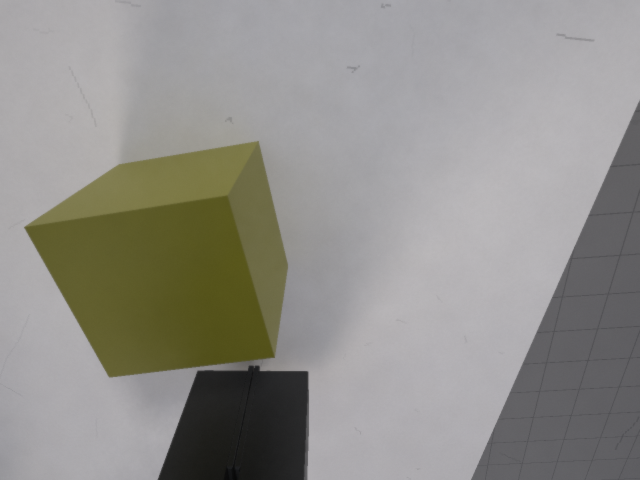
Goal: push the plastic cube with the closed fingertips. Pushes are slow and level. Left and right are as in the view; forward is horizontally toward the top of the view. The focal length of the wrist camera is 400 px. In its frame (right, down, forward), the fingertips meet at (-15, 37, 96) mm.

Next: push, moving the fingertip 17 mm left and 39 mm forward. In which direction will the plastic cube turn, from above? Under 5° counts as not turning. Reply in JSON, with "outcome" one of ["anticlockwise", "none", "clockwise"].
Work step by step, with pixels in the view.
The push goes from (257, 393) to (155, 252).
In the view, it goes mostly up.
The center of mass is at (189, 251). Projected to the push's height, it's at (201, 231).
The push's line passes left of the center of mass.
Pushing up, left of the center of mass, turns it clockwise.
Answer: {"outcome": "clockwise"}

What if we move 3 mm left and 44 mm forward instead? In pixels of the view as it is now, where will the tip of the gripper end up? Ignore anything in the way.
(223, 226)
